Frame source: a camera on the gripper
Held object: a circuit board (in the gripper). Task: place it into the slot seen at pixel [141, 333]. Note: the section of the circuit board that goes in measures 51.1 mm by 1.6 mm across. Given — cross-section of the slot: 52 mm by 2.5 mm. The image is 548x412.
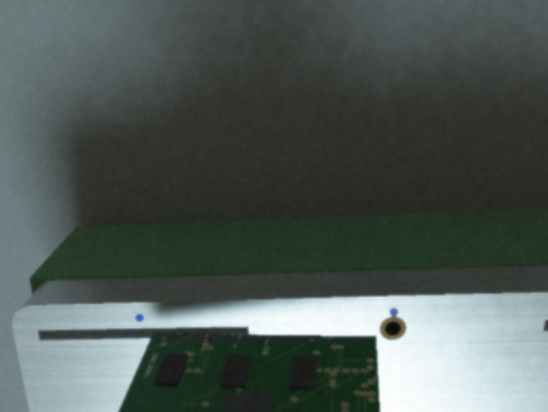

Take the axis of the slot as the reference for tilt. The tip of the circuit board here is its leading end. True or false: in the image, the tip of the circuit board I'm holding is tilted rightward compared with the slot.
True
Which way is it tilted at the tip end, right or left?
right
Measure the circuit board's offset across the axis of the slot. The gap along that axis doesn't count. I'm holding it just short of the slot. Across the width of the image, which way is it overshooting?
To the right.
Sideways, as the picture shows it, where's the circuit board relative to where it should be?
Too far right
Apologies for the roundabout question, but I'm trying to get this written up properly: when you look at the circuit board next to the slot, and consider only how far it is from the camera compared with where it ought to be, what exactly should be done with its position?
Move it farther from the camera
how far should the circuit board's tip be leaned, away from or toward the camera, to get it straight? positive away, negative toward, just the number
+8°
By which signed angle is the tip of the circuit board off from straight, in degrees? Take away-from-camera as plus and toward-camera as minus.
-8°
